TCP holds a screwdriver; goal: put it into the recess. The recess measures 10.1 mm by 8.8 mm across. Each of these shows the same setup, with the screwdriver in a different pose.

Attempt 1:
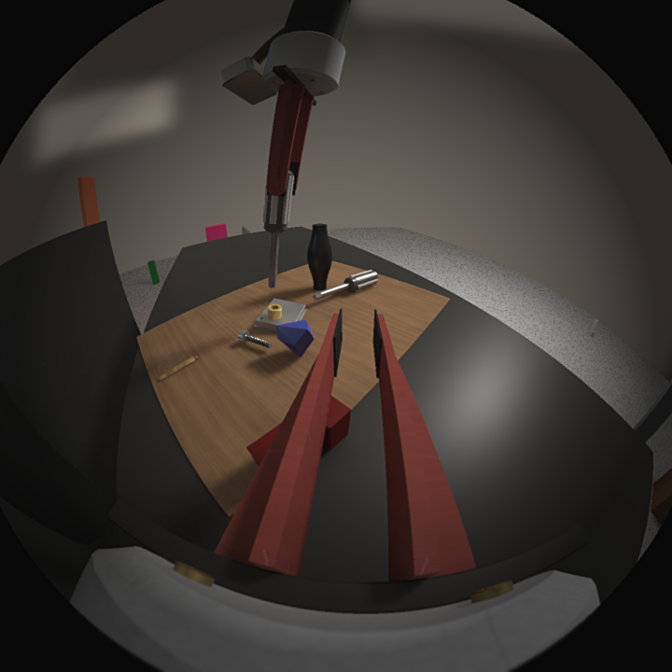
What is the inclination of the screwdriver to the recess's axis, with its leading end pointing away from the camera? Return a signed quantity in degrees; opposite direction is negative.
0
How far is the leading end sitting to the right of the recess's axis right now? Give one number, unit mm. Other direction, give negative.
-3.8
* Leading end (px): (272, 287)
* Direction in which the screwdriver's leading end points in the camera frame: [-0.16, 0.79, 0.59]

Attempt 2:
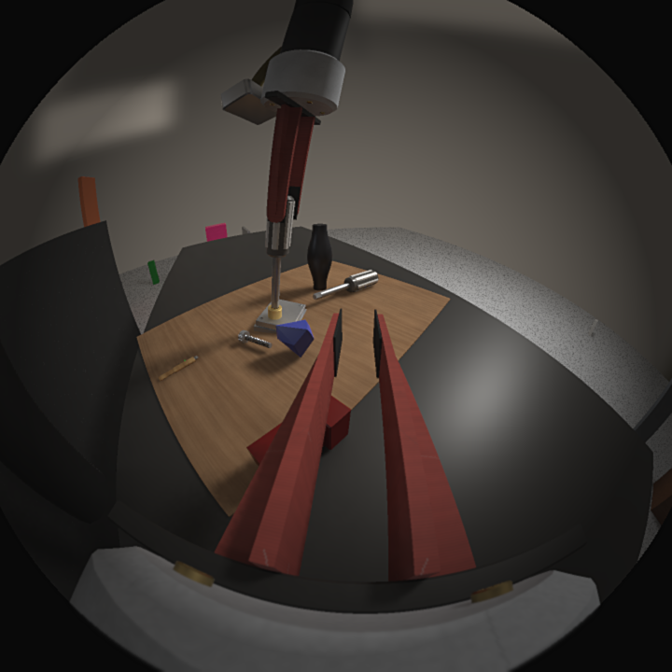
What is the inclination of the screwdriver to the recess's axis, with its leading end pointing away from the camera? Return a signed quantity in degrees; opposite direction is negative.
0
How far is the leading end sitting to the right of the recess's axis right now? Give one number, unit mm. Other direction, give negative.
0.0
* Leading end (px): (275, 307)
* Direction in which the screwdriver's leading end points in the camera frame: [-0.16, 0.79, 0.59]

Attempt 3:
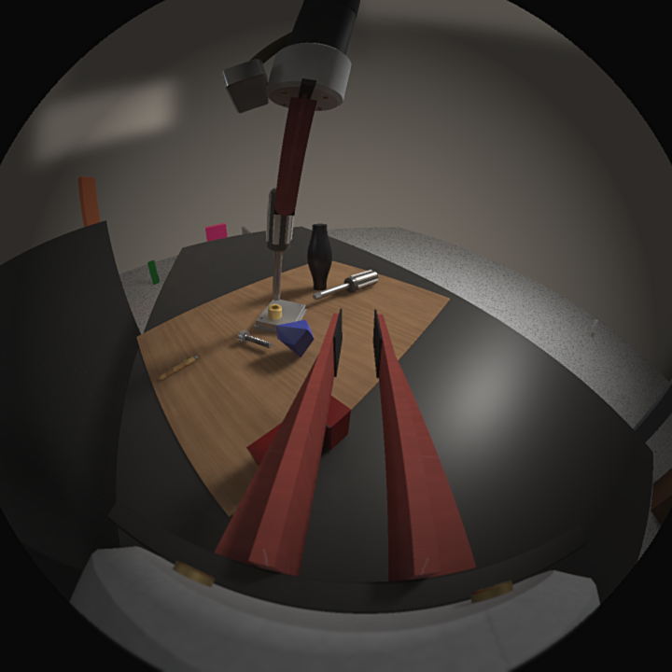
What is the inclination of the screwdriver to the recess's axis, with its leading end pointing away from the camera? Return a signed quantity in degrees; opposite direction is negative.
7
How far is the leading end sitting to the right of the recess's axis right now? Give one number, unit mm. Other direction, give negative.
1.3
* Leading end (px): (276, 298)
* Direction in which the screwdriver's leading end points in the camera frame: [-0.18, 0.71, 0.68]
